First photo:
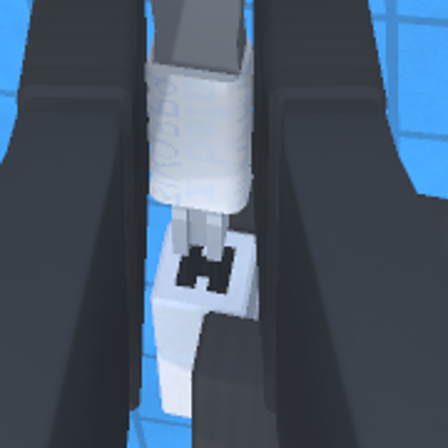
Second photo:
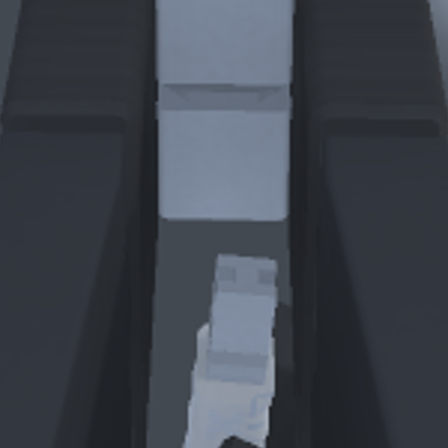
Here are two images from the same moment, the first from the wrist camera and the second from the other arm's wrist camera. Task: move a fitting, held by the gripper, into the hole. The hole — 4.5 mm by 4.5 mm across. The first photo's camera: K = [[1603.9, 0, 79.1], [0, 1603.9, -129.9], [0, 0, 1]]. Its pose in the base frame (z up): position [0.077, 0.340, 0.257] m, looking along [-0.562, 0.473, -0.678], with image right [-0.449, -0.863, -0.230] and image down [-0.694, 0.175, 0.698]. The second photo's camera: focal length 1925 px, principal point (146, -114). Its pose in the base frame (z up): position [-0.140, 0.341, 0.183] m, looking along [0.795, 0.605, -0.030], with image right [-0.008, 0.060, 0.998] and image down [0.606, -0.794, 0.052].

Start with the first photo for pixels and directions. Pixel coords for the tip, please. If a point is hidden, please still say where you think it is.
(201, 238)
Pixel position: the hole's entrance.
(205, 266)
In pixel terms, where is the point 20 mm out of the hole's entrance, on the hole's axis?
(199, 137)
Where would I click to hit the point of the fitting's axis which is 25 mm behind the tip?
(199, 33)
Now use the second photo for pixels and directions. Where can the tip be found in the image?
(246, 275)
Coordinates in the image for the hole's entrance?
(223, 183)
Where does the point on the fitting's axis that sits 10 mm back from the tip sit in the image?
(231, 386)
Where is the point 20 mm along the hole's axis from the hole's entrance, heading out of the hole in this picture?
(221, 411)
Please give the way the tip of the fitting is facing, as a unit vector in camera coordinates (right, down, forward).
[0.08, -0.87, -0.49]
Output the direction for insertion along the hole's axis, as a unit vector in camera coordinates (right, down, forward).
[-0.01, -0.87, -0.49]
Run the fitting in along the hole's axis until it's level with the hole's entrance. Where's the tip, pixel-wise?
(248, 185)
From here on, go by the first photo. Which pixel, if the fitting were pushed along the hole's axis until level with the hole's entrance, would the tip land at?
(203, 283)
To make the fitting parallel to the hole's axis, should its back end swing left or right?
left
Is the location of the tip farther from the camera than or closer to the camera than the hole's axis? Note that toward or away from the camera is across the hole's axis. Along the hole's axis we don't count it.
closer
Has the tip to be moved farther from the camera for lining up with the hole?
yes
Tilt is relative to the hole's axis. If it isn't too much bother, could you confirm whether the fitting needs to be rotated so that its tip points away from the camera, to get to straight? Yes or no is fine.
Yes
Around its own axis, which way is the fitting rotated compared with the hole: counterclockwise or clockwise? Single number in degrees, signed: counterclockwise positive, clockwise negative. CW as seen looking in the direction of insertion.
1
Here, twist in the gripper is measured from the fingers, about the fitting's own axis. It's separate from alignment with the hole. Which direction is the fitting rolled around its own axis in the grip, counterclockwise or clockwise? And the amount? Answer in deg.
clockwise, 11 deg
